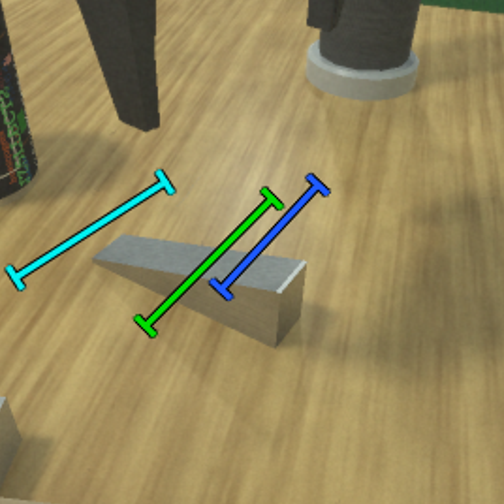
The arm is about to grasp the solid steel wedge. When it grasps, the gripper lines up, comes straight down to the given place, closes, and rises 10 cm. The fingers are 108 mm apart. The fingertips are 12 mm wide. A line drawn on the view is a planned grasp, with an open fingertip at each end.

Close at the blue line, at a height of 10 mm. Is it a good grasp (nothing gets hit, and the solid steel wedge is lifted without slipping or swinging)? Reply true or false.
false
